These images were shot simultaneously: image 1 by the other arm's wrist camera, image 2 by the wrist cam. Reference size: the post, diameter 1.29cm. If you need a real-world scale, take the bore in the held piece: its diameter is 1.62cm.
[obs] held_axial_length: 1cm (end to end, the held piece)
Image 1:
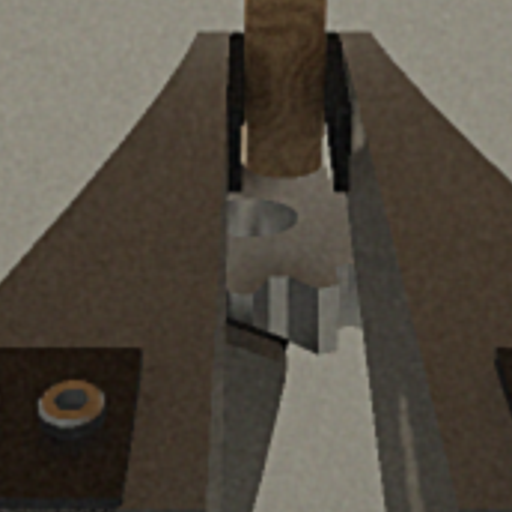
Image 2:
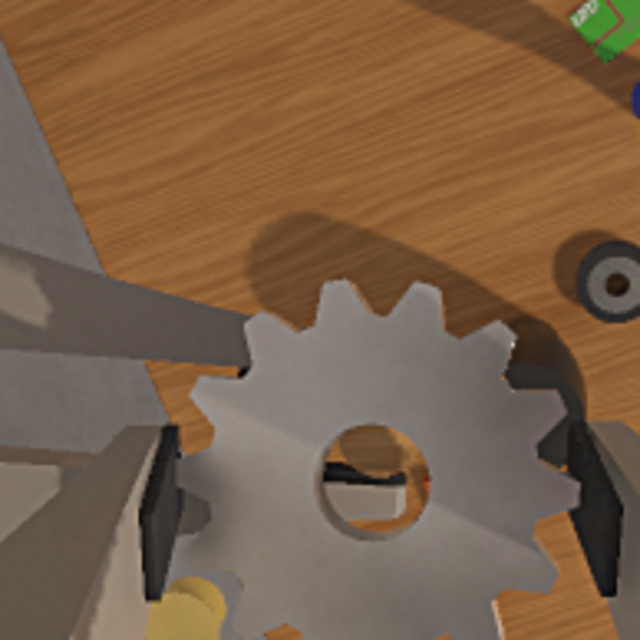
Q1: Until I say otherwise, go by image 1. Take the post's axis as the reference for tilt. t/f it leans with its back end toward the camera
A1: true
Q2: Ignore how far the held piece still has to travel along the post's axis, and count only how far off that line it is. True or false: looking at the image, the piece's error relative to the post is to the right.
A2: False
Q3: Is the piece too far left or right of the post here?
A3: left
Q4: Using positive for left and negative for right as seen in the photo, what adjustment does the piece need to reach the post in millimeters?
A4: -5.4 mm
